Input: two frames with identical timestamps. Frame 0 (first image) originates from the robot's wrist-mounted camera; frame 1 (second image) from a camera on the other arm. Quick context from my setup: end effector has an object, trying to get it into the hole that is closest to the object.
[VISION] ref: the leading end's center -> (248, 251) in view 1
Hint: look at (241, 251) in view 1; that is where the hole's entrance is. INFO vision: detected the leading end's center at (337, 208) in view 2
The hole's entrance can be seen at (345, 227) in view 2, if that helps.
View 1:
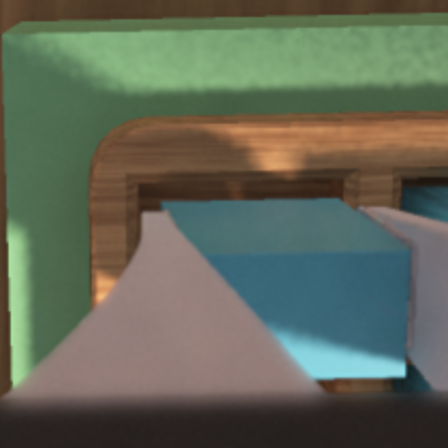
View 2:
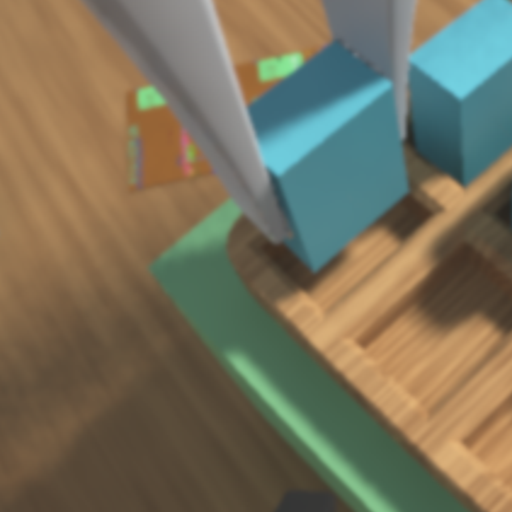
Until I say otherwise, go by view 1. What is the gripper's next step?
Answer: It's lined up and straight, so slide it straight in.
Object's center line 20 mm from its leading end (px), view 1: (272, 282)
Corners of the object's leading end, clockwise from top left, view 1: (161, 201), (337, 198), (334, 300), (161, 303)
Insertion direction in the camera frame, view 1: [0.00, -0.23, 0.97]
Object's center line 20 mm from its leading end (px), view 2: (322, 158)
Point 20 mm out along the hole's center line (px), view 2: (332, 179)
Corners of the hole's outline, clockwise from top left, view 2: (257, 243), (367, 152), (434, 210), (322, 308)
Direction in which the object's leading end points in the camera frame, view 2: [0.04, 0.50, 0.87]
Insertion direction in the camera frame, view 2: [0.04, 0.50, 0.86]
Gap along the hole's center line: 6.4 mm
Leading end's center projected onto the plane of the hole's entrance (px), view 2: (341, 222)
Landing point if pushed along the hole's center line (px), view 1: (242, 243)
